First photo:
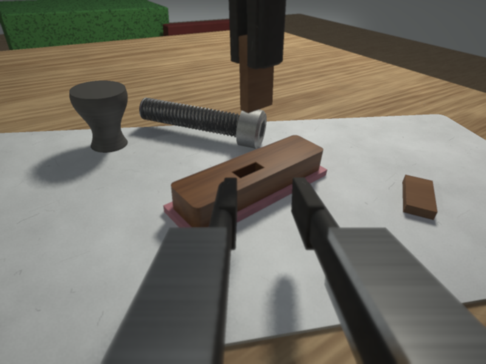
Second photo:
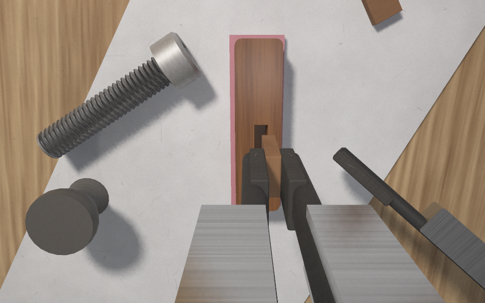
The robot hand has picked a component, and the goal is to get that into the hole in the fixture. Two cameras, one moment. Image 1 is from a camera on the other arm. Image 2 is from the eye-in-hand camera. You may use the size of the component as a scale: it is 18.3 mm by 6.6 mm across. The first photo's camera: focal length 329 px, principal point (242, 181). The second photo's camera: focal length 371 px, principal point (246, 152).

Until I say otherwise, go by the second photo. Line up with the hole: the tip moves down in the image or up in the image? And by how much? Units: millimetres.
3 mm down
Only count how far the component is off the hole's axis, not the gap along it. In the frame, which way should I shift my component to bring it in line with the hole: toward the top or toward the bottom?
bottom
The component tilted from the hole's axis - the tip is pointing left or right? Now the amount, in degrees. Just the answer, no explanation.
2 deg right
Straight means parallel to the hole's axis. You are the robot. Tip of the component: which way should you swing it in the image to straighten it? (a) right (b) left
b
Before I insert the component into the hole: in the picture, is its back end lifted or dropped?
Dropped
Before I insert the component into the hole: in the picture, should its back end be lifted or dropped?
Lifted
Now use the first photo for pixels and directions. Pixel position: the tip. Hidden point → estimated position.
(256, 107)
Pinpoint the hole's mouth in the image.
(248, 169)
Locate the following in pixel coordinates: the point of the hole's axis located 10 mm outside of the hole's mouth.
(249, 155)
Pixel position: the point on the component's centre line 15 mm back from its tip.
(256, 80)
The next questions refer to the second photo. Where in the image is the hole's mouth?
(261, 140)
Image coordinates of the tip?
(268, 152)
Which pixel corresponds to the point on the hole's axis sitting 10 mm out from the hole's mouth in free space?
(262, 144)
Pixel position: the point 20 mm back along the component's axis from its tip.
(270, 164)
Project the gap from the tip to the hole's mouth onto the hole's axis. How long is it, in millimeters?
41 mm
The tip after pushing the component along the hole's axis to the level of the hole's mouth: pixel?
(261, 136)
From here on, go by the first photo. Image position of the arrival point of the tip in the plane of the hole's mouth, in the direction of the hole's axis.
(251, 168)
